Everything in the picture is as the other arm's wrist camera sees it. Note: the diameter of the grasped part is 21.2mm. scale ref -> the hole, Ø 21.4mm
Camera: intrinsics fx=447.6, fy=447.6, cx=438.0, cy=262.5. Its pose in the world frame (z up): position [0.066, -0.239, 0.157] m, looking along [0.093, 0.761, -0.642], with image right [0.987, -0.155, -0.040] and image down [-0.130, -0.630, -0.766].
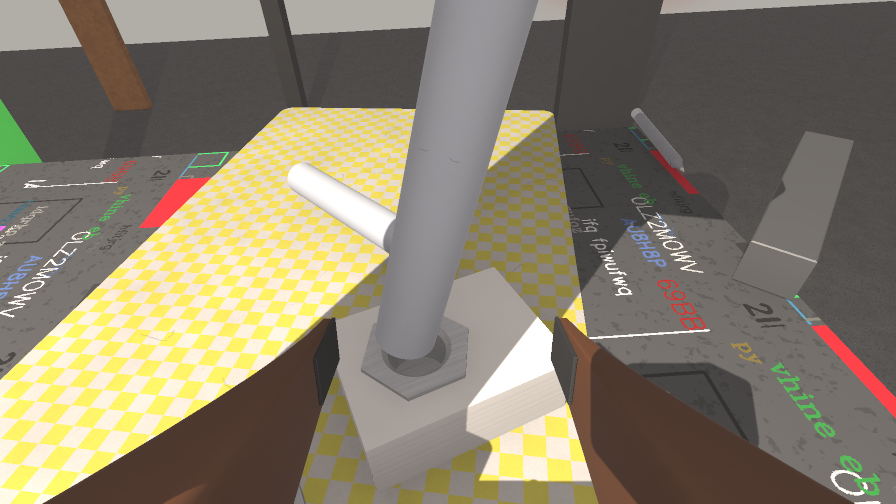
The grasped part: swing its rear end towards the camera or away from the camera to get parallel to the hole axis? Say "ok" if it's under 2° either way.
ok
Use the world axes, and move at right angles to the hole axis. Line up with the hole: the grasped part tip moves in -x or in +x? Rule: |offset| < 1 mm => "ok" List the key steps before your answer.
Move right ≈ 3.3 mm, along [1.00, -0.02, 0.00]
Move away from the camera ≈ 1.0 mm, along [0.02, 1.00, 0.00]
x: 3.3 × 1.0 + 1.0 × 0.02 = 3.3 mm
Answer: +x
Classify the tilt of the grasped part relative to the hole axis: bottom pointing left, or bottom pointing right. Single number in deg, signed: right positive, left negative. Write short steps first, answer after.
Bottom at [405, 335]
50 mm back along its center line: [434, 214]
If it were straight, that would be at [389, 215]
The difference has a component of 45.2 px right
At about 3.59 px/mm, that's 45.2 / 3.59 = 12.6 mm
Its rear end leans asin(12.6 / 50) = 15° that way, so its bottom points left
Answer: -15
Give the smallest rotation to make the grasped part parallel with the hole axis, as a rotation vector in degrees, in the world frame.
[1, -15, 0]
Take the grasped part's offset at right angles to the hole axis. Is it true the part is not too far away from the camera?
Yes
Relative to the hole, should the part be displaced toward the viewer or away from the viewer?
Away from the viewer
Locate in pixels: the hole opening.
[416, 347]
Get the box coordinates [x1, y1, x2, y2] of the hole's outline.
[387, 325, 445, 371]
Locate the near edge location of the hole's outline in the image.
[419, 371]
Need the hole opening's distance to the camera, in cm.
16.5 cm
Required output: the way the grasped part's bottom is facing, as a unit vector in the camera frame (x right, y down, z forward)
[-0.21, 0.78, 0.59]
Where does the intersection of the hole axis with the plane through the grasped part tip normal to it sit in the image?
[414, 332]
